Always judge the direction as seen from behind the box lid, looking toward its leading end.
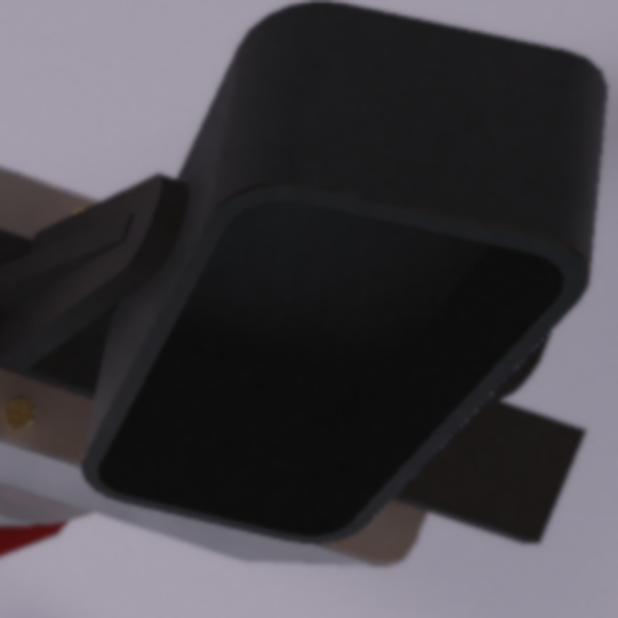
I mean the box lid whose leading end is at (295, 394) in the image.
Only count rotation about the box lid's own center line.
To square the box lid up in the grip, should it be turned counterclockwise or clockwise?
Counterclockwise
